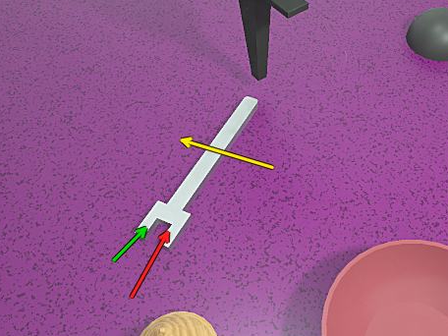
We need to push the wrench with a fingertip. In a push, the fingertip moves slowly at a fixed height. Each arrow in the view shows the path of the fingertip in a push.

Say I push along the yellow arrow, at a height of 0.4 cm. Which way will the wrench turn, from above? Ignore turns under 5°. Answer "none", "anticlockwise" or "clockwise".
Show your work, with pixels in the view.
The push goes from (272, 167) to (182, 140).
In the view, it goes mostly left.
The center of mass is at (203, 170).
The push's line passes above the center of mass.
Pushing left, above the center of mass, turns it counterclockwise.
Answer: anticlockwise
